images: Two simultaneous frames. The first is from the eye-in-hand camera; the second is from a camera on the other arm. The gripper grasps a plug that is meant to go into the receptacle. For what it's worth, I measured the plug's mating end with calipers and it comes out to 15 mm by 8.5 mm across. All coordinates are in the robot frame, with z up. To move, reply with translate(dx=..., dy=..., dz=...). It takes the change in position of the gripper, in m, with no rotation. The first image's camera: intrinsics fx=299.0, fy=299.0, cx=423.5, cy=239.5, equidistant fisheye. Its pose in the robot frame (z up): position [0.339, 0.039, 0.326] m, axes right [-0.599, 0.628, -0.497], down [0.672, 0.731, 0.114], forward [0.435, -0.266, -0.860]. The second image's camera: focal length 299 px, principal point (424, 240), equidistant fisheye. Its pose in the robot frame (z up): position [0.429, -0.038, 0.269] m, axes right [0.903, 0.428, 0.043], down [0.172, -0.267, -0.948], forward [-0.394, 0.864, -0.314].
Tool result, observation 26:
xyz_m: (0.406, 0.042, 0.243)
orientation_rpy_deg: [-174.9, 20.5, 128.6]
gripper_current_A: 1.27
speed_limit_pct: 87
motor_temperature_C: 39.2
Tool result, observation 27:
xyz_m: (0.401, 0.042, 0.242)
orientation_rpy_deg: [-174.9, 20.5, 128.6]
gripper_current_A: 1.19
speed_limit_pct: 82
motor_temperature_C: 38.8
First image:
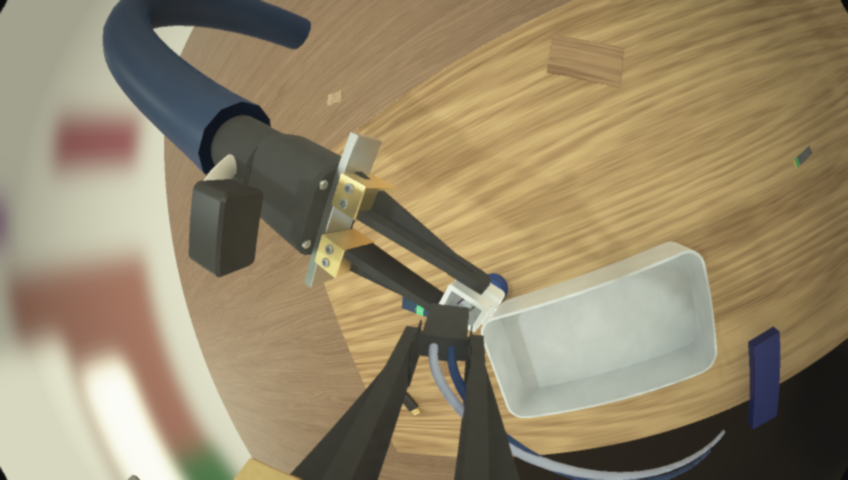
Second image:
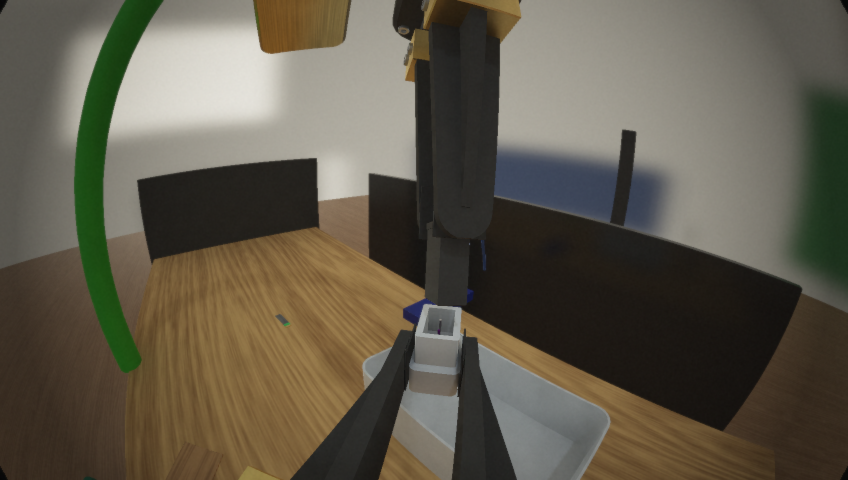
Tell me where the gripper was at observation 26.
(0.406, 0.042, 0.243)

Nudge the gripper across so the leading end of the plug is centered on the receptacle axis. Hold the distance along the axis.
translate(dx=-0.001, dy=0.002, dz=0.000)
